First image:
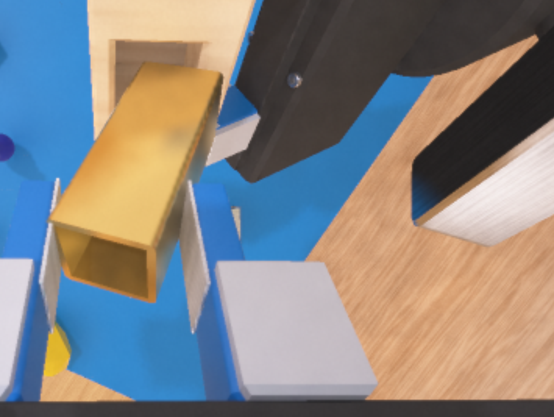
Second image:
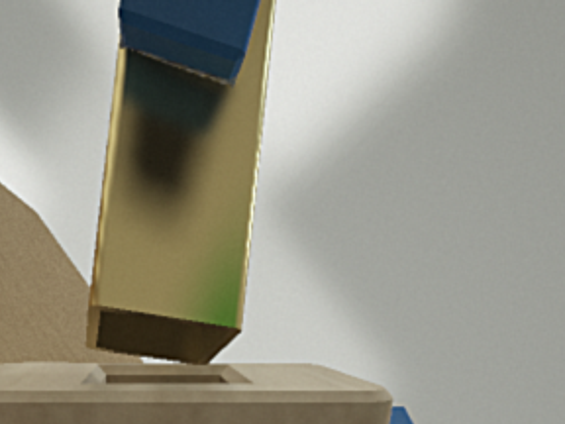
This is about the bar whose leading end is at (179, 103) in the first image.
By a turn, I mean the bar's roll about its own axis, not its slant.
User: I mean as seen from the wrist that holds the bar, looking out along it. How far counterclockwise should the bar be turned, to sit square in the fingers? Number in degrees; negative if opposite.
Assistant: -6

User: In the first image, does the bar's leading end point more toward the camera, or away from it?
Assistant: away
